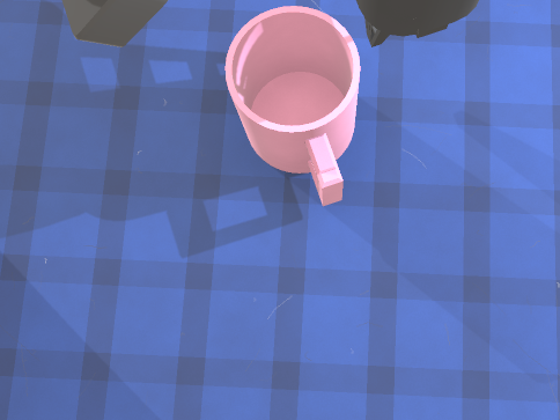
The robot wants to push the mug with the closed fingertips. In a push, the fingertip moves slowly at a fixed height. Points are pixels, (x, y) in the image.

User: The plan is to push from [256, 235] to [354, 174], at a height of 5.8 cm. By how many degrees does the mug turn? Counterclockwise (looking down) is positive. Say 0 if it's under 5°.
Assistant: 21
